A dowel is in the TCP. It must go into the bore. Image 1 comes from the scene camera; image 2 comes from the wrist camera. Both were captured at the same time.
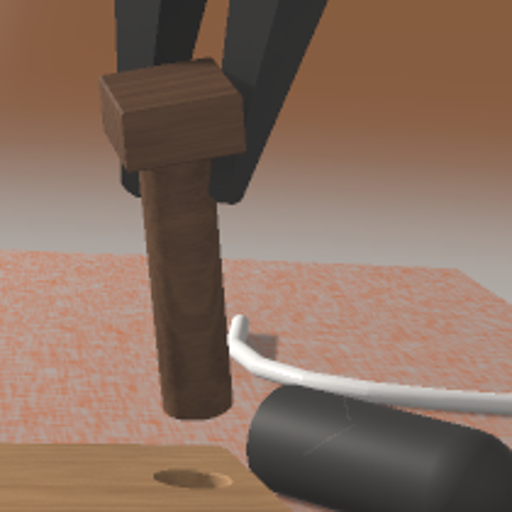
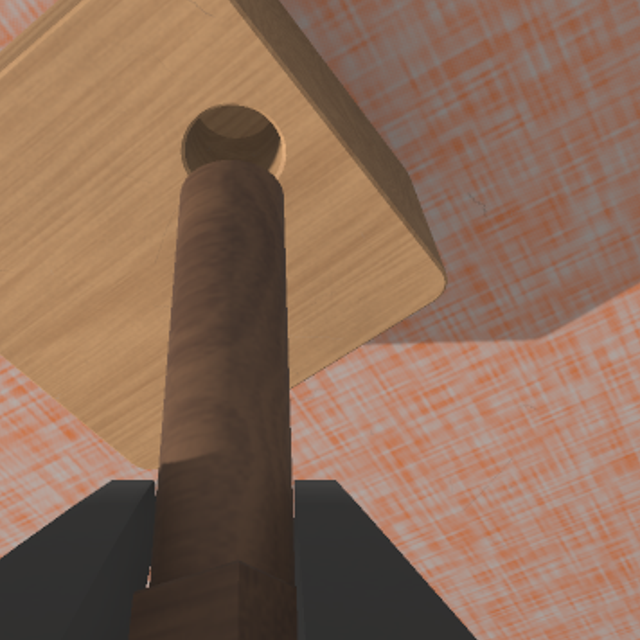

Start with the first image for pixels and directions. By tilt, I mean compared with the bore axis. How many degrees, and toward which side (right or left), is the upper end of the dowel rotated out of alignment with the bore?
8° to the left

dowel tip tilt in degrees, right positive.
8

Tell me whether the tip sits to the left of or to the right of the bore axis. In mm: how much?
0.1 mm right

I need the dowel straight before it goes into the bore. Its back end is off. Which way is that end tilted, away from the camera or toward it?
Toward the camera.

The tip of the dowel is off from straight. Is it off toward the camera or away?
away

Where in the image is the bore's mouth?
x=192, y=478

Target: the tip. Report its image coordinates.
x=197, y=403

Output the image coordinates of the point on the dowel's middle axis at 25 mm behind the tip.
x=187, y=289

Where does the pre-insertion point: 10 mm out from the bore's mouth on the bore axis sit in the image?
x=195, y=429

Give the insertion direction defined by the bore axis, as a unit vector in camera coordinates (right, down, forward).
[-0.05, 0.98, 0.20]

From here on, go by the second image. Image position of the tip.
x=232, y=198

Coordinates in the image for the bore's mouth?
x=233, y=153

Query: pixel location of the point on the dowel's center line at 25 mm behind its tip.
x=228, y=352

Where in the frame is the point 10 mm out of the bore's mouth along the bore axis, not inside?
x=232, y=182

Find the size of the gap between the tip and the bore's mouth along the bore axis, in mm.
15.3

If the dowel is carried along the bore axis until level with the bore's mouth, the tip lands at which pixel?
x=234, y=152

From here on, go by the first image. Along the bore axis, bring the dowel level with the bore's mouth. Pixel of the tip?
x=193, y=478
